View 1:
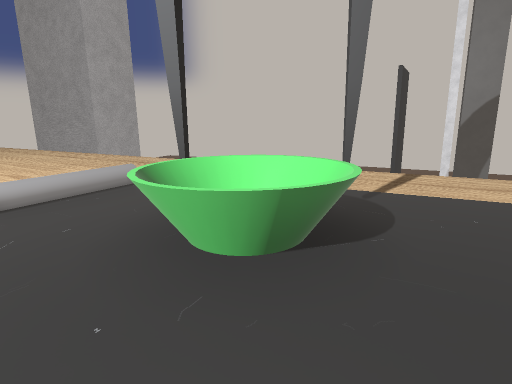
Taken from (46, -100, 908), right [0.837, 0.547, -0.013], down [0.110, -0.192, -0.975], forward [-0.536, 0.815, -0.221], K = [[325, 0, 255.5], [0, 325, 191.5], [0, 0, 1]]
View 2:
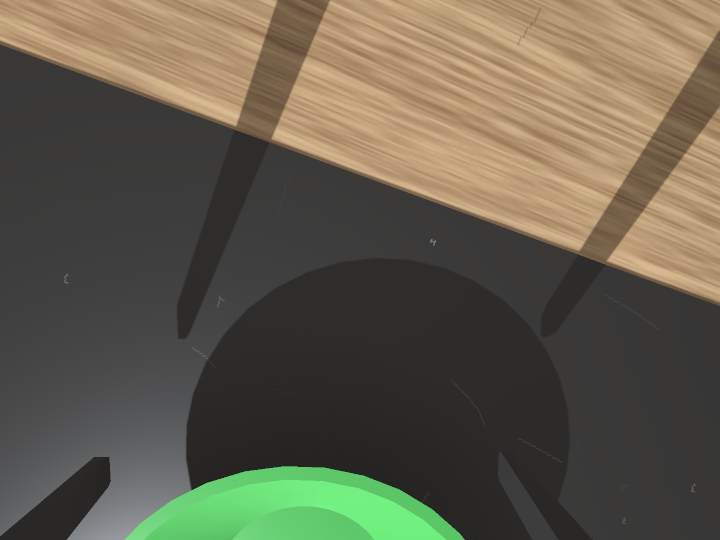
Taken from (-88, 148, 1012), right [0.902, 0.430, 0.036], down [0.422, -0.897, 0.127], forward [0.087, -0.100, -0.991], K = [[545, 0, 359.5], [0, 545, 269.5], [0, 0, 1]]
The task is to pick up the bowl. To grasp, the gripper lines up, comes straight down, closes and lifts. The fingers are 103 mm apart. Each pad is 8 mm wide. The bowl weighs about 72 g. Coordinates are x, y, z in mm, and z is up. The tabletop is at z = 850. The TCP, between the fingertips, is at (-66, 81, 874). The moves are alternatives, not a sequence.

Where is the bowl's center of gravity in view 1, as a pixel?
(246, 204)

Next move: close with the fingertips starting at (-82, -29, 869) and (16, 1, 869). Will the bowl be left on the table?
Yes.

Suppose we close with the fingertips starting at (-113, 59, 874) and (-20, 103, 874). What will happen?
It slips out as the fingers close.
